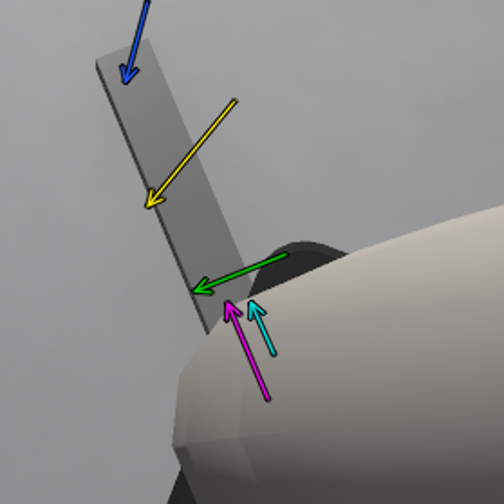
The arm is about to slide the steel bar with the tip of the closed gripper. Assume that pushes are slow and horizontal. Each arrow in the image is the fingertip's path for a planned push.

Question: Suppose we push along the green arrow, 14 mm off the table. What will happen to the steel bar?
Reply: It slides, and turns clockwise by about 20° (seen from above).
